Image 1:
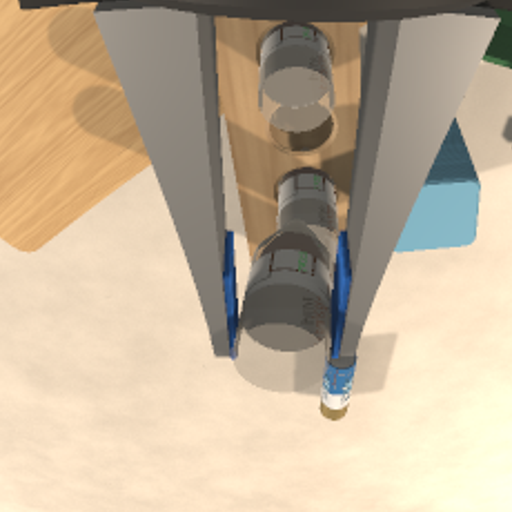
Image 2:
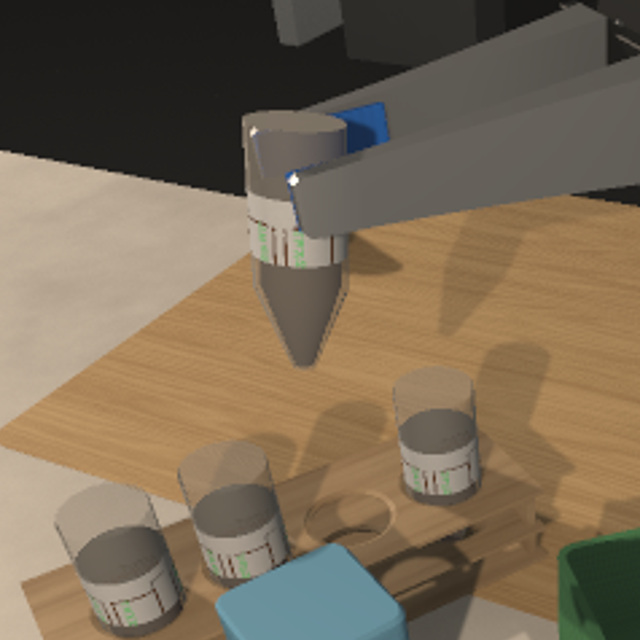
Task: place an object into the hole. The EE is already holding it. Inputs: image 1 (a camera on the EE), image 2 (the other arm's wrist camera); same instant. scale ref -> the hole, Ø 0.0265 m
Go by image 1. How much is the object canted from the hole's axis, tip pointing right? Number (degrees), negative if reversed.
4.4

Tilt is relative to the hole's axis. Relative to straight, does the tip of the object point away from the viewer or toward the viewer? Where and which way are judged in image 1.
away

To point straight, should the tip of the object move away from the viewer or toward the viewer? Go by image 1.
toward

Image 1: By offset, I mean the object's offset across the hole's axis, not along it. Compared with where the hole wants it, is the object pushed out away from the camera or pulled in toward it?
Pushed out

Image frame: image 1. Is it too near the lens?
No

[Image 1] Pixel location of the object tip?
(297, 226)

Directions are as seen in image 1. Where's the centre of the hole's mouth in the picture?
(301, 127)

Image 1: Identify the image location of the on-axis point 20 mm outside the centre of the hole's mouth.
(302, 155)

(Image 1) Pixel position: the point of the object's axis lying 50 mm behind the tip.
(285, 322)

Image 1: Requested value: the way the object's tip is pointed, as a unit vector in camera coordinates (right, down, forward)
[0.08, -0.65, 0.76]

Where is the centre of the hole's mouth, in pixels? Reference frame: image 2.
(350, 517)

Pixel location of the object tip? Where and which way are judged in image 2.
(304, 366)

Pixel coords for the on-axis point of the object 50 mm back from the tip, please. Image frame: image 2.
(297, 183)

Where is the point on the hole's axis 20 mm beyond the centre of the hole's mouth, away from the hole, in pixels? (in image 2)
(340, 467)

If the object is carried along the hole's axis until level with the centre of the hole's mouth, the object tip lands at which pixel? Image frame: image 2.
(336, 516)

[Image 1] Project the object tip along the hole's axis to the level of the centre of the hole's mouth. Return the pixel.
(295, 135)

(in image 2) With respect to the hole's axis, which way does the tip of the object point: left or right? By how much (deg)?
left, 9.2°

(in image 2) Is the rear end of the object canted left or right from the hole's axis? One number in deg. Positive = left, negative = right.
-9.2
